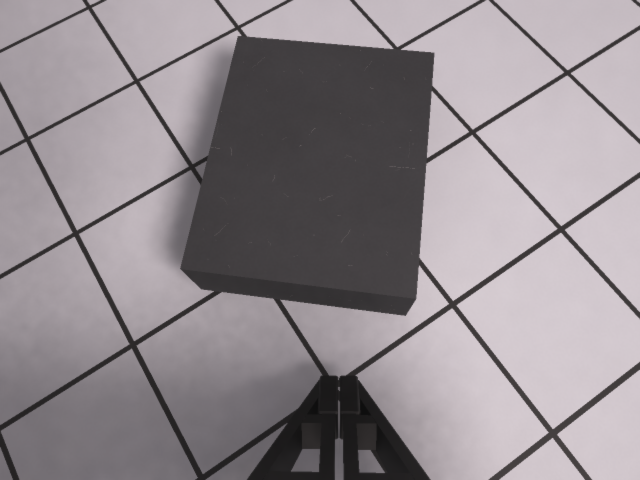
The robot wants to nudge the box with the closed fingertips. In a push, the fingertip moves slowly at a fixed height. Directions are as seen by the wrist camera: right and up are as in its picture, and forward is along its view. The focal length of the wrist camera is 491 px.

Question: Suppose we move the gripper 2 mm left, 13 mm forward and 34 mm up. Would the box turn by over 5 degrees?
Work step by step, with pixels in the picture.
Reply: The push goes from (338, 387) to (329, 264).
In the picture, it goes mostly up.
The center of mass is at (318, 170).
The push's line passes through the center of mass.
Pushing up, through the center of mass, slides it with almost no turn.
Answer: No

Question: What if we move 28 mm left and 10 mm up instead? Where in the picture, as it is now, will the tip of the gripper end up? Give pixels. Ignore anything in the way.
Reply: (239, 353)

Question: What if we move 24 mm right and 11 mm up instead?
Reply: (423, 350)

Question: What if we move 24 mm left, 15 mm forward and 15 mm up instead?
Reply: (261, 326)
